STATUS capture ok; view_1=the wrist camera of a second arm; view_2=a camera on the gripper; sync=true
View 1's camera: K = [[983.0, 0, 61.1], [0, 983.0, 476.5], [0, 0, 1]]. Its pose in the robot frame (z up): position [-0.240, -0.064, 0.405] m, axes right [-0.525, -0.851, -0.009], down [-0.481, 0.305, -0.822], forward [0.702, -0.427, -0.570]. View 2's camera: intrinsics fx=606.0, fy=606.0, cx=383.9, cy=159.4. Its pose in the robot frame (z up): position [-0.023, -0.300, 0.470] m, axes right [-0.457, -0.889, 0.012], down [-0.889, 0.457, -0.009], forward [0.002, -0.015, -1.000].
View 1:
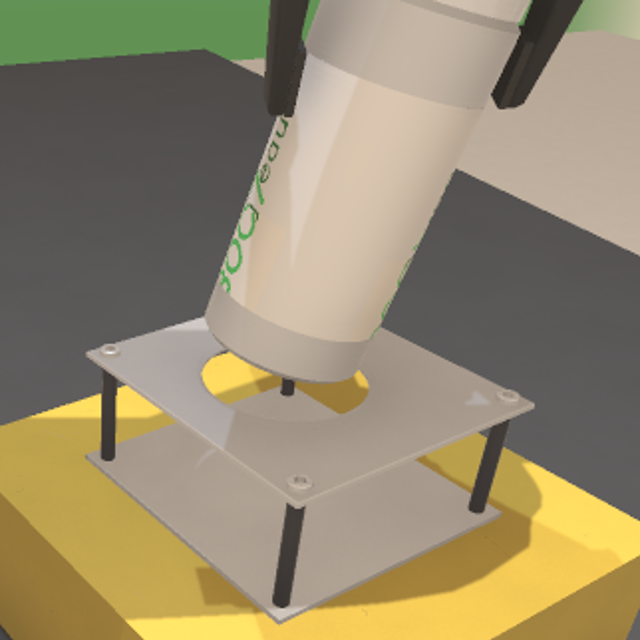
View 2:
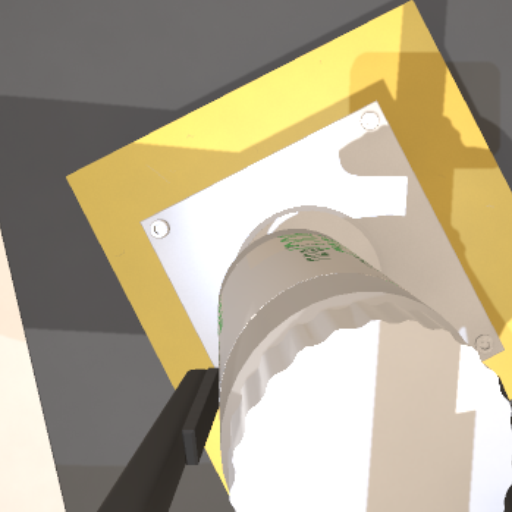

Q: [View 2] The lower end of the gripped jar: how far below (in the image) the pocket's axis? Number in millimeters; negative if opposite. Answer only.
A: +3
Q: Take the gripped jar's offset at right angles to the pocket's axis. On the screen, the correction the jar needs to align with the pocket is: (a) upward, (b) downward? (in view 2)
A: (a) upward
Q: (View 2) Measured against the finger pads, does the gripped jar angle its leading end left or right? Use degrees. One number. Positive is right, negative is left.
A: -15
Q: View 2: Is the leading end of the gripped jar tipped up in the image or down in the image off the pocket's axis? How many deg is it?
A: up, 1°
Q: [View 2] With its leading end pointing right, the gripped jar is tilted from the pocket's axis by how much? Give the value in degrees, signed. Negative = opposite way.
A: -15
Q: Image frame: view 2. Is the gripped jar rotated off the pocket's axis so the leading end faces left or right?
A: left
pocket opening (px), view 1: [284, 375]
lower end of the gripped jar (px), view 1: [279, 344]
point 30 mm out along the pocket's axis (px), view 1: [297, 284]
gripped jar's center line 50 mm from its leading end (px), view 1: [347, 183]
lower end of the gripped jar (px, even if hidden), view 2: [293, 300]
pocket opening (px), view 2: [309, 283]
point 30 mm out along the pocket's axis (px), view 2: [298, 303]
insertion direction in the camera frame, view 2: [-0.01, 0.01, 1.00]
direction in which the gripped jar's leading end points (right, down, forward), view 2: [-0.27, -0.01, 0.96]
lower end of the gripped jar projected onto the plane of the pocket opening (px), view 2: [298, 292]
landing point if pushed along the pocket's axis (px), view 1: [274, 380]
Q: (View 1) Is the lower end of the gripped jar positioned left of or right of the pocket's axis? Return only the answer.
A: left
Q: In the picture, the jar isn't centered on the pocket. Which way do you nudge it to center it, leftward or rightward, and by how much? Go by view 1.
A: Rightward, 3 mm
